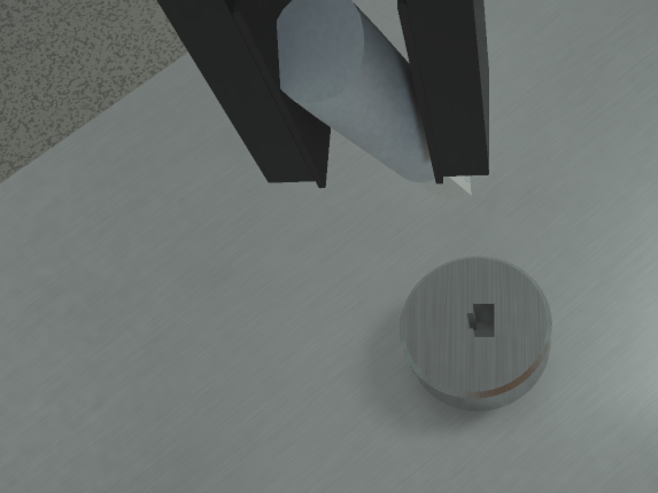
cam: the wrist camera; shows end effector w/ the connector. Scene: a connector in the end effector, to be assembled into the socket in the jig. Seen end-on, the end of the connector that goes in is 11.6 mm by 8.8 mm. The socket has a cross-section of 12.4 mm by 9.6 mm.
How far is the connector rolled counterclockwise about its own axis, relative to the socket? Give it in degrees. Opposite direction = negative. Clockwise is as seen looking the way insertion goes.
0
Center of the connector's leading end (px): (455, 169)
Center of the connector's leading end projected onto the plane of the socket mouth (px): (483, 327)
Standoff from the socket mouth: 8.19 cm
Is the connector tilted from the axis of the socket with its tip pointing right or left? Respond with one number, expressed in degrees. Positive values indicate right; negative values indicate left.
17
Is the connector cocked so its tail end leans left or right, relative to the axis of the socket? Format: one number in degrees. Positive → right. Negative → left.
-17
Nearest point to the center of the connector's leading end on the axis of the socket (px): (454, 158)
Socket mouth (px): (483, 320)
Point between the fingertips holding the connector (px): (383, 136)
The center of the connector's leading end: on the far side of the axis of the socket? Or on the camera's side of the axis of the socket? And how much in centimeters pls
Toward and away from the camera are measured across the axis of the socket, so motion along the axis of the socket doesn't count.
Camera's side, 0.28 cm
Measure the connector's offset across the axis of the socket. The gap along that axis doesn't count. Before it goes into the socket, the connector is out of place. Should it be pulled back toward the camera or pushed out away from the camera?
Pushed out
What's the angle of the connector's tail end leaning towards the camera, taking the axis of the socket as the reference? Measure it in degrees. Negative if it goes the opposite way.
16
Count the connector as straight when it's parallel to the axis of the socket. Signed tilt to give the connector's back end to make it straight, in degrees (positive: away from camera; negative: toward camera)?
+16°
